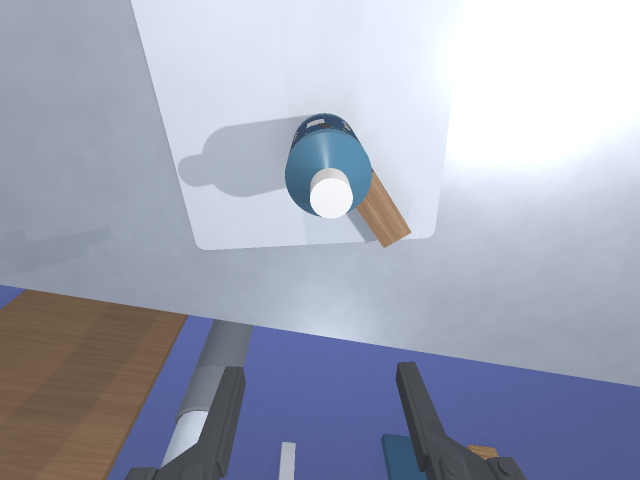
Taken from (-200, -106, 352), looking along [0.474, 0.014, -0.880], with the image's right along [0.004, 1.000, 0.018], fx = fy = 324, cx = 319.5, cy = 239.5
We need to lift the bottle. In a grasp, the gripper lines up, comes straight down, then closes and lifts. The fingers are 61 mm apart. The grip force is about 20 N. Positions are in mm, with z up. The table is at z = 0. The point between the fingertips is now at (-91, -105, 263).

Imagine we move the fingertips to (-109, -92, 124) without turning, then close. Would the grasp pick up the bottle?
No

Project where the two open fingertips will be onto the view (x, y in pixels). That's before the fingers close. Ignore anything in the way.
(292, 202) and (373, 201)
